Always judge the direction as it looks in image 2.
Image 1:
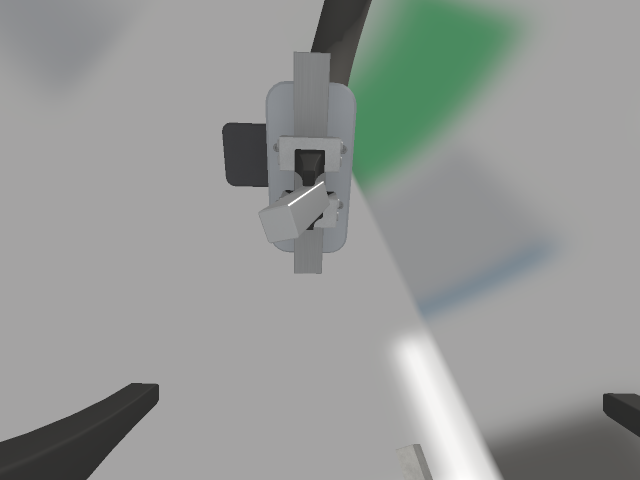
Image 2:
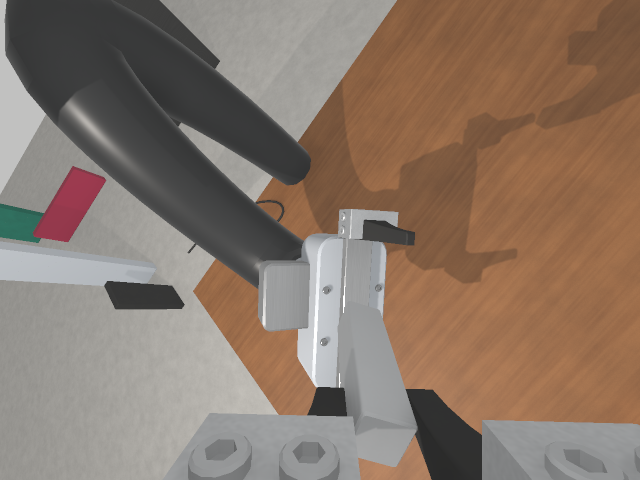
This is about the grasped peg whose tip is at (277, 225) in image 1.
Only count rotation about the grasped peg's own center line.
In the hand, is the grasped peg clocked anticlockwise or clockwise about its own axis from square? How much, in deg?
clockwise, 19°
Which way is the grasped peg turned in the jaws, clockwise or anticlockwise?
clockwise
